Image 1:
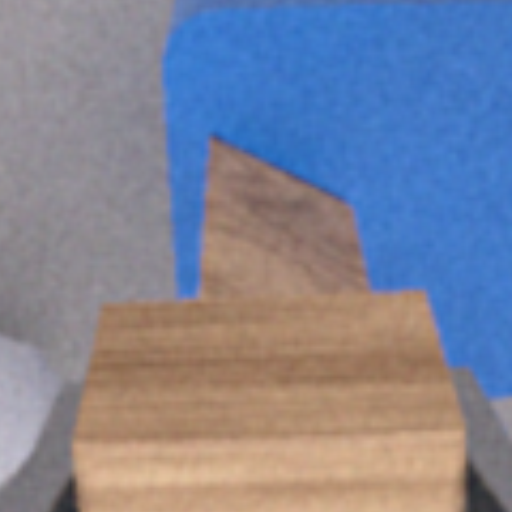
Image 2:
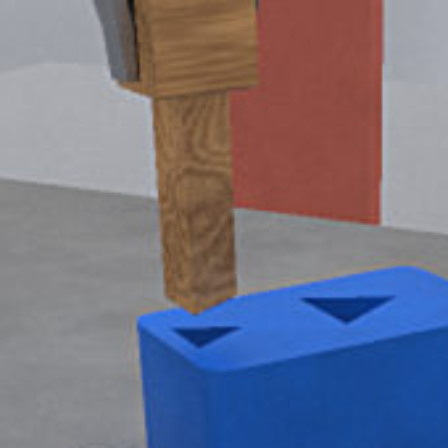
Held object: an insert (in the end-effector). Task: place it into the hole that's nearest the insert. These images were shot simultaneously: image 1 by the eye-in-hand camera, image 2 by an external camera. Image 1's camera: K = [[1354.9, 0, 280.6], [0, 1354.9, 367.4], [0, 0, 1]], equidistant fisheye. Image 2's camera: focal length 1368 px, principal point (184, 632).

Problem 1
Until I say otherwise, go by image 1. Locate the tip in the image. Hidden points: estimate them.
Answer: (259, 208)
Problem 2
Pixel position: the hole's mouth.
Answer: (259, 204)
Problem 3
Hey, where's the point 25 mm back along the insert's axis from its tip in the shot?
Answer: (262, 263)
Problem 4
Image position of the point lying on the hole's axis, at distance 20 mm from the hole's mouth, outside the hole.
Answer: (261, 245)
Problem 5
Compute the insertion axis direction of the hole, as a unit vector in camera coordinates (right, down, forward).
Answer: [-0.03, -0.46, 0.89]
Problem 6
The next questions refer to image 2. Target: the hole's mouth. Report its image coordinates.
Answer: (203, 334)
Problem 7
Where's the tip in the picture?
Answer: (198, 304)
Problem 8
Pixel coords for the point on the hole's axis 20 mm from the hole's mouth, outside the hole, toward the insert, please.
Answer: (200, 283)
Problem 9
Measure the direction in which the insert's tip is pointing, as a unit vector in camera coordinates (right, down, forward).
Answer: [0.06, 0.86, 0.50]
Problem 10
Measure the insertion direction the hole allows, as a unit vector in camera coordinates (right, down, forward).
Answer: [0.06, 0.86, 0.50]
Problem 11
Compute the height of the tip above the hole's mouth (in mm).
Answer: 10.8 mm
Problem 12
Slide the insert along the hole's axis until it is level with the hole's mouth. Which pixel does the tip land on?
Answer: (200, 332)
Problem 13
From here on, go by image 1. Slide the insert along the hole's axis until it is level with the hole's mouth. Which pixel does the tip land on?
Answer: (259, 188)
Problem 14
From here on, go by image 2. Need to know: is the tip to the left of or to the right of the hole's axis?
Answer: left
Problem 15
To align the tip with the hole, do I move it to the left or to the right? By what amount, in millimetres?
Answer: right, 1.3 mm
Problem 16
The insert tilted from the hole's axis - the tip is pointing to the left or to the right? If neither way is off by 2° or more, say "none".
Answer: none
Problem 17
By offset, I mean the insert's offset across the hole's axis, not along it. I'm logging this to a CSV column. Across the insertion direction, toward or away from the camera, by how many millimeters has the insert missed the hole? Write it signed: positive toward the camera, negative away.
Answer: -3.0
